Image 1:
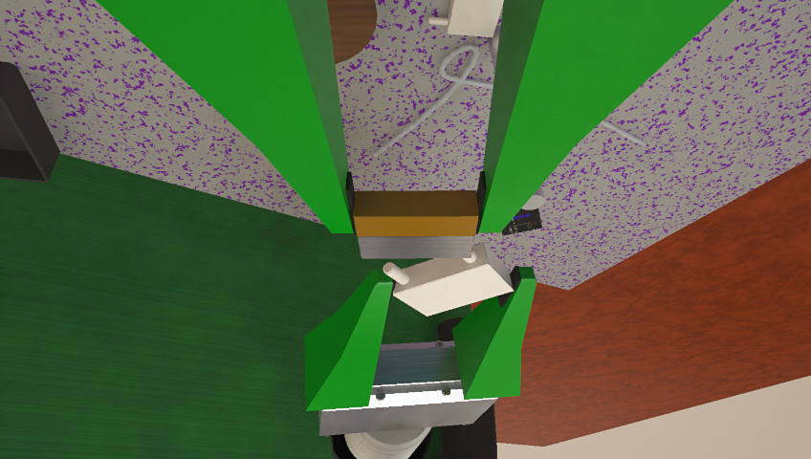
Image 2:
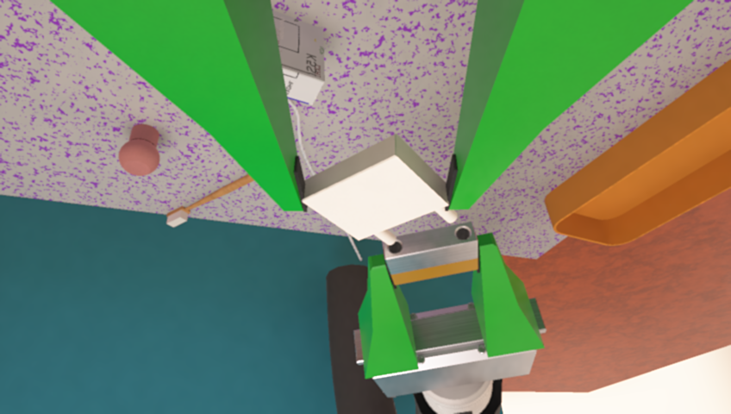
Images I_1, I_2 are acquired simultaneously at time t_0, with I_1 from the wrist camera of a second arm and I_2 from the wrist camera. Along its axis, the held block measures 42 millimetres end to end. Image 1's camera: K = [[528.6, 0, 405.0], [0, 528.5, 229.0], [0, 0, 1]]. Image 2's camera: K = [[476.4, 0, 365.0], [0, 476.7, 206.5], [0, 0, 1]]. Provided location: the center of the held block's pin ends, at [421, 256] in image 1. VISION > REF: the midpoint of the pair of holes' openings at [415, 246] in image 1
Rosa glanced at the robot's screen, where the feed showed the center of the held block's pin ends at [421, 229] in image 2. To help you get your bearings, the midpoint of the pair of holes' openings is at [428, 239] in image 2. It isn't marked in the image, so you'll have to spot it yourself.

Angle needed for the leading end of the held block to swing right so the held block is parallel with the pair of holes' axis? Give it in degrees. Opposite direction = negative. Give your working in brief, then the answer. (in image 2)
Leading end at [421, 229]
30 mm back along its center line: [370, 188]
If it were straight, that would be at [411, 181]
The difference has a component of 41.4 px left
At about 3.18 px/mm, that's 41.4 / 3.18 = 13.0 mm
Its back end leans asin(13.0 / 30) = 26° that way, so its leading end points right
So: -26

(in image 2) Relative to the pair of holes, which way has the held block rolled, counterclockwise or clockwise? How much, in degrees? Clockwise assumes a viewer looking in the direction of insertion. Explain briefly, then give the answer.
Across its leading end, its midline runs from [387, 242] to [458, 215]
Matched to the pair of holes, that would run from [387, 246] to [457, 211]
So it's rolled about 7° clockwise
So: 7 degrees clockwise

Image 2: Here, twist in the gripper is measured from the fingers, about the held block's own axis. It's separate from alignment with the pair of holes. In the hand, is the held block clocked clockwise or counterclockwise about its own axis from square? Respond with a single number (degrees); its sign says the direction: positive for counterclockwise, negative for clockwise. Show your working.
Across its leading end, its midline runs from [387, 242] to [458, 215]
Square in the fingers, that would run from [387, 242] to [457, 215]
So it's rolled about 1° clockwise
So: -1

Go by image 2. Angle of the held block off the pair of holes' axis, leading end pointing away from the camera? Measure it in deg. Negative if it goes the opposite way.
-6

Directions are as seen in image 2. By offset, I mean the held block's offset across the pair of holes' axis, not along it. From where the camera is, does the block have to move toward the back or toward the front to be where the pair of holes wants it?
front

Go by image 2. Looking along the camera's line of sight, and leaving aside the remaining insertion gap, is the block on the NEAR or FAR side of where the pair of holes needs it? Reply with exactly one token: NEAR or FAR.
FAR

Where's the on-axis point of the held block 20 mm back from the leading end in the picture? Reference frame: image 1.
[445, 275]

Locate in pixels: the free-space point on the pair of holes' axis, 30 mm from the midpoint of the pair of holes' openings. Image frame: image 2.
[420, 195]

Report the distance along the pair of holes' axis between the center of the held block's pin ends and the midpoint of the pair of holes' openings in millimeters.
7.4 mm

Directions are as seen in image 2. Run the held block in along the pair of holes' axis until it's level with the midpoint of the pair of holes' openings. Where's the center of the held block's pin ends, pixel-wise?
[423, 239]

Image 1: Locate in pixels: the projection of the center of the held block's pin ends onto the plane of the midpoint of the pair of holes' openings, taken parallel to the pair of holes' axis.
[421, 244]

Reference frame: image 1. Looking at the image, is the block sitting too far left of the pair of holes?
No
